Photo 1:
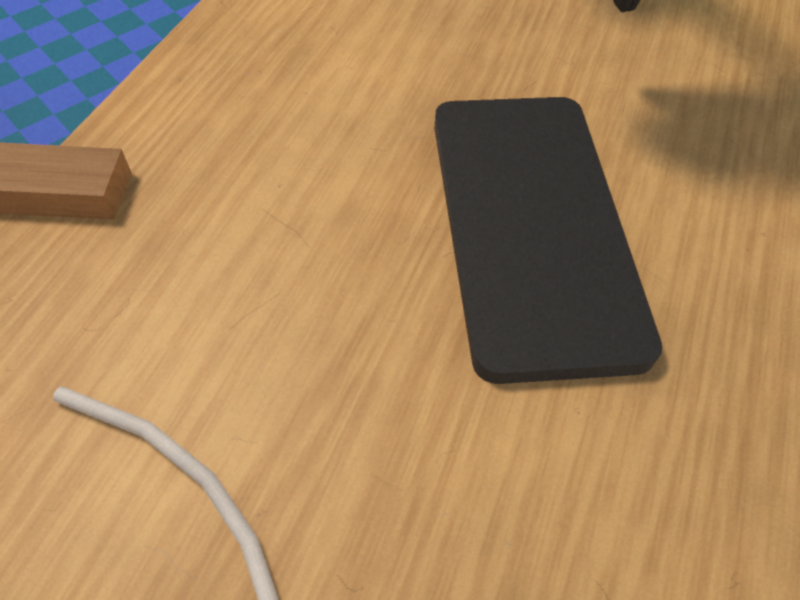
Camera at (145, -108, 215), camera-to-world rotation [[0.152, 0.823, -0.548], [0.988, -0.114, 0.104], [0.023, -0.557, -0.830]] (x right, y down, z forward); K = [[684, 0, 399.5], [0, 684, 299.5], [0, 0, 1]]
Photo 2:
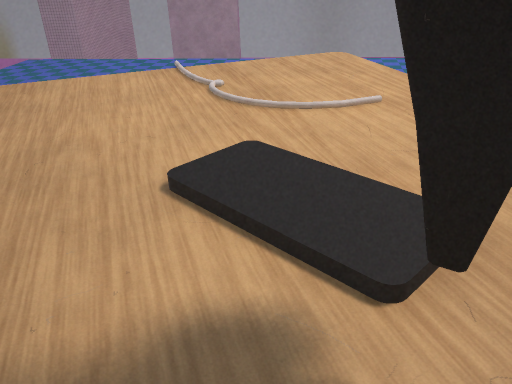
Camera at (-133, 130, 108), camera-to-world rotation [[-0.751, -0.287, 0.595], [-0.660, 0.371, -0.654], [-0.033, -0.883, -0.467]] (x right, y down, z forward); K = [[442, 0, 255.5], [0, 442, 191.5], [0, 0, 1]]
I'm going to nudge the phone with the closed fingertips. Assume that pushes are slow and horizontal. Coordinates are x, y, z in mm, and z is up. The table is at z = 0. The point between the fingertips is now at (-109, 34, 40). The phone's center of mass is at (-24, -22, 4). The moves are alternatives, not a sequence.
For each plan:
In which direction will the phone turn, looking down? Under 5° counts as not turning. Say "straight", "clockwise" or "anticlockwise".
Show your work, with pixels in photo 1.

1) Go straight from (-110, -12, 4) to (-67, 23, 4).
Center of mass: (533, 221)
Path: (508, 81) to (605, 136)
Looking along the push, its line passes 62 mm left of the center of mass.
Pushing on the left turns it clockwise.
Answer: clockwise

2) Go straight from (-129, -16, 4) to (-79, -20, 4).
Center of mass: (533, 221)
Path: (489, 56) to (507, 126)
Looking along the push, its line passes 1 mm right of the center of mass.
That leaves almost no lever to turn it.
Answer: straight
